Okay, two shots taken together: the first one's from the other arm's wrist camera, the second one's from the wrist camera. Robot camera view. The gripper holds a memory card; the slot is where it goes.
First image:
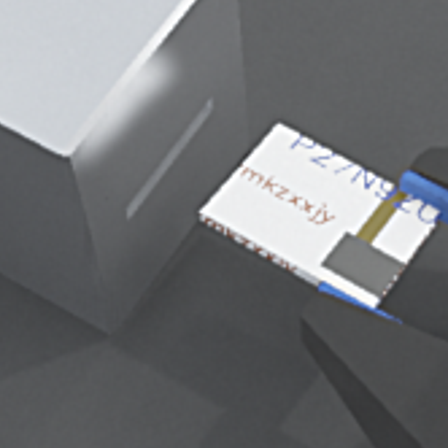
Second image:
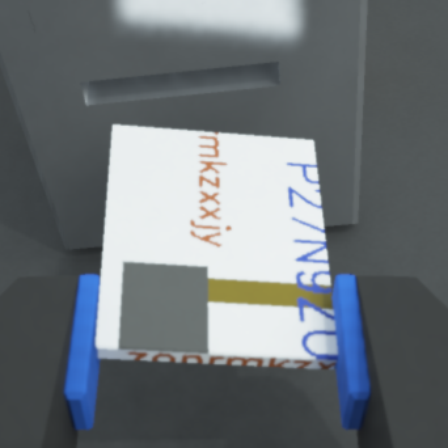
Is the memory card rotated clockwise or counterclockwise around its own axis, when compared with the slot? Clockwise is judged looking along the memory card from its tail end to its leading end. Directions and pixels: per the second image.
clockwise
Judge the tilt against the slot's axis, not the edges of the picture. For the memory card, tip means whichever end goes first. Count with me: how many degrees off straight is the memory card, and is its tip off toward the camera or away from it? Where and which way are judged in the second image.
2 degrees, toward the camera.
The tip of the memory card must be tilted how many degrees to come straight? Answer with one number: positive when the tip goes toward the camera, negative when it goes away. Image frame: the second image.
-2°
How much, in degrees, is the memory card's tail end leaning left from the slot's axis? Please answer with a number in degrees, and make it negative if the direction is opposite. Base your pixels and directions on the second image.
0
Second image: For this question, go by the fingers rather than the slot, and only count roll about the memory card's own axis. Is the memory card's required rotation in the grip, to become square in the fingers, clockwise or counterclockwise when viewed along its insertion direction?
Counterclockwise
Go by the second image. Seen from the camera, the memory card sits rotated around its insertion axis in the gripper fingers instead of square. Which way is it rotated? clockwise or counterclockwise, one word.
clockwise
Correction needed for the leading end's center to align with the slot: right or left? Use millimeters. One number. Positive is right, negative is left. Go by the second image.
-4.0
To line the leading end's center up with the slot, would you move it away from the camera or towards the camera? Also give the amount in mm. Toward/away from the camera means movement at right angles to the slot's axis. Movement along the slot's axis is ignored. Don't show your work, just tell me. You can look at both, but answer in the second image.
0.3 mm away
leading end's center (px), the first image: [240, 170]
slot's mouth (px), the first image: [170, 158]
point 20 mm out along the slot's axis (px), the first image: [272, 211]
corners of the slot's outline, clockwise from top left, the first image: [211, 97], [212, 109], [128, 220], [125, 209]
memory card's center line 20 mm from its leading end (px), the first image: [343, 227]
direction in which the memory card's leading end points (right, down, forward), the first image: [-0.85, -0.47, 0.23]
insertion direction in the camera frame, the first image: [-0.86, -0.44, 0.27]
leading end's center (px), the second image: [213, 138]
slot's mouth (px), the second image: [180, 83]
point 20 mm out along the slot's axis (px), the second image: [180, 190]
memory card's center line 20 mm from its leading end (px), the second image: [216, 266]
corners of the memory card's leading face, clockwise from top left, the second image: [112, 123], [313, 139], [309, 152], [112, 137]
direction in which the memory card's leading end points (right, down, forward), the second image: [-0.02, -0.83, 0.56]
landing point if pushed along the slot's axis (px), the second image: [211, 81]
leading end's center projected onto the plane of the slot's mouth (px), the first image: [183, 141]
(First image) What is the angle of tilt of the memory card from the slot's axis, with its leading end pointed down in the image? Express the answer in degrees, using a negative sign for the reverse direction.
-2
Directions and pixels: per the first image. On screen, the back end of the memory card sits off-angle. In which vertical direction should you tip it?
Up
